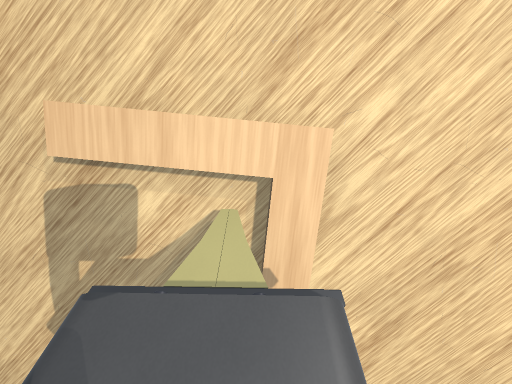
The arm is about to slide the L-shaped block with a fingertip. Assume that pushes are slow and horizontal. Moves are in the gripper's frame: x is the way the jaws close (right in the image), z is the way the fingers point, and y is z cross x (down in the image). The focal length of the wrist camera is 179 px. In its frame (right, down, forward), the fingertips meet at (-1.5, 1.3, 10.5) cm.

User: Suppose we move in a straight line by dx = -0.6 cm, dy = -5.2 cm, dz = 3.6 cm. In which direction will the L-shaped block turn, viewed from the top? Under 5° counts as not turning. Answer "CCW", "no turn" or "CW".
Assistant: no turn

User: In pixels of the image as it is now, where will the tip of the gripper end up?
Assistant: (216, 99)

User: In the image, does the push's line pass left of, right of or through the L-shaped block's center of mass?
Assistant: Through it
